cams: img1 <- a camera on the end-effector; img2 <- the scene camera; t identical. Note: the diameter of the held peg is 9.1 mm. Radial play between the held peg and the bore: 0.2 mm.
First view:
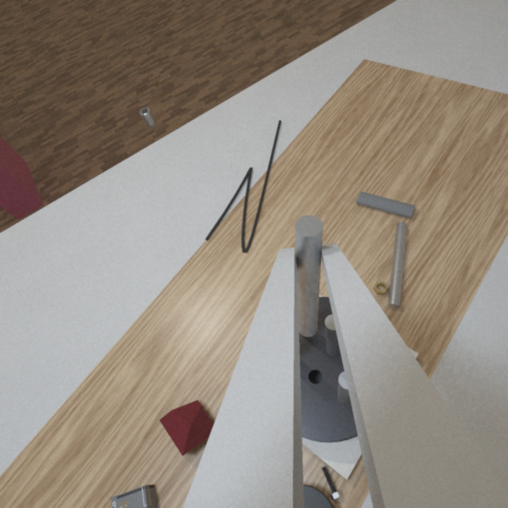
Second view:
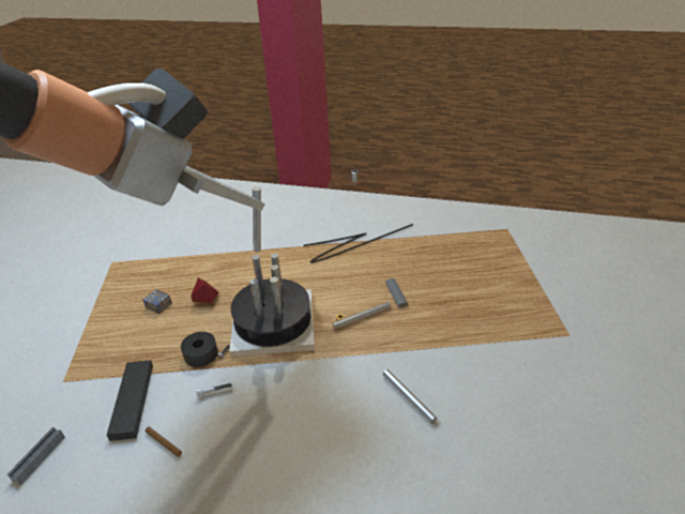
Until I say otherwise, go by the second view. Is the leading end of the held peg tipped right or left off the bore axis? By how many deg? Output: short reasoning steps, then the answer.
Leading end at (257, 249)
50 mm back along its center line: (256, 211)
If it were straight, that would be at (250, 211)
The difference has a component of 6.0 px right
At about 0.95 px/mm, that's 6.0 / 0.95 = 6.3 mm
Its top leans asin(6.3 / 50) = 7° that way, so its leading end points left
Final answer: Left, 7°
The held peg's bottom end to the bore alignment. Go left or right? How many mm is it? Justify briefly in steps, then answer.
Leading end at (257, 249), bore at (261, 305)
Gap along the axis ≈ 79.6 mm
Pushed straight in, it lands at (265, 302)
Its miss has a component of 5.2 px right
Scale that way ≈ 0.84 px/mm
Offset = 5.2 / 0.84 = 6.2 mm
Final answer: Left, 6.2 mm
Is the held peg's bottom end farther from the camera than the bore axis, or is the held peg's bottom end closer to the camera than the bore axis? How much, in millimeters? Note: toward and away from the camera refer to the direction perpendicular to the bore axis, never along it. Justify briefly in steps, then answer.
Leading end at (257, 249), bore at (261, 305)
Gap along the axis ≈ 79.6 mm
Pushed straight in, it lands at (265, 302)
Its miss has a component of 1.8 px farther from the camera
Scale that way ≈ 0.55 px/mm
Offset = 1.8 / 0.55 = 3.3 mm
Final answer: Farther, 3.3 mm
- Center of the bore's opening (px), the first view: (315, 376)
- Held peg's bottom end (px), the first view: (307, 328)
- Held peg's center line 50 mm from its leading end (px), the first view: (308, 273)
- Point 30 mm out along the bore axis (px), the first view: (313, 366)
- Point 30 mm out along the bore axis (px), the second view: (257, 286)
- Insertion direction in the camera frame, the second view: [0.05, 0.79, 0.61]
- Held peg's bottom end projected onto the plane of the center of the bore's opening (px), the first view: (314, 366)
